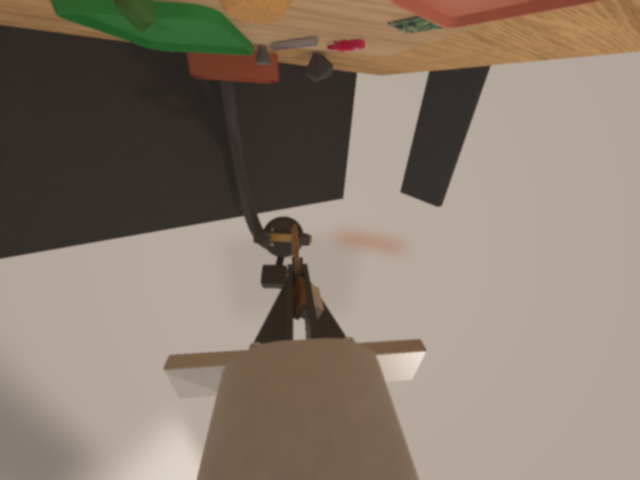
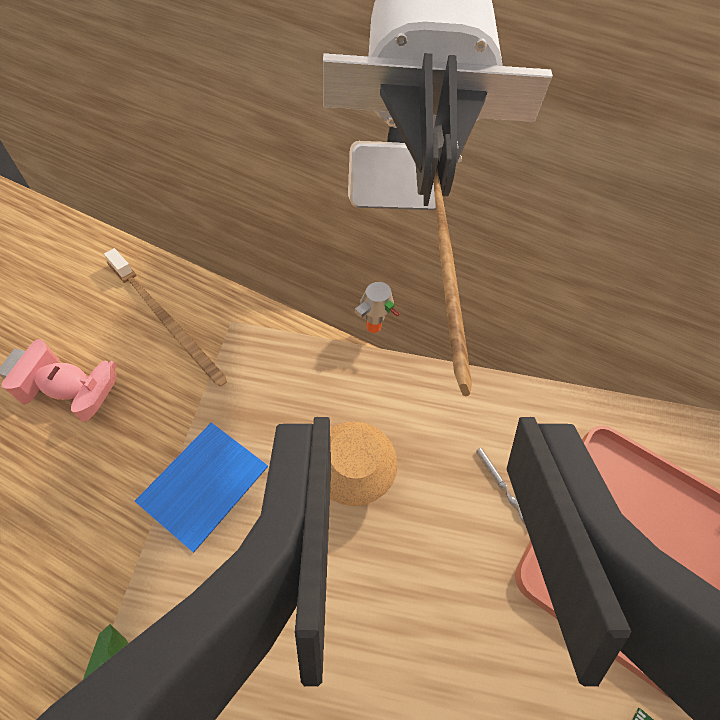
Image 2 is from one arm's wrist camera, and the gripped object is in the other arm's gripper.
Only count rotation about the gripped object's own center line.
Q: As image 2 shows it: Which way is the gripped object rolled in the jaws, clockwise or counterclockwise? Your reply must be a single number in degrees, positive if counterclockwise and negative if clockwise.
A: 26

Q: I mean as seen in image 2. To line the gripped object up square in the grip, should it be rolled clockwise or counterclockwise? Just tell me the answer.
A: Clockwise

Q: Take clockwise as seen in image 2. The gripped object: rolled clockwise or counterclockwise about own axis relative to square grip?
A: Counterclockwise
